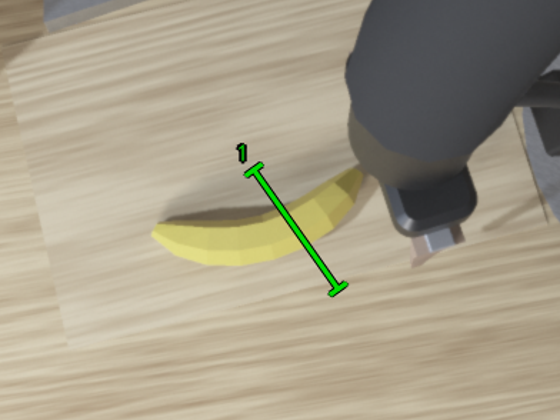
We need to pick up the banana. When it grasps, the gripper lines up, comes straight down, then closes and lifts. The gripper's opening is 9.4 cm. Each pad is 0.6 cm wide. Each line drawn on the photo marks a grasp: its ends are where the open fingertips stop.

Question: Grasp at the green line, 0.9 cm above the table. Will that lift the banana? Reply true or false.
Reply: true
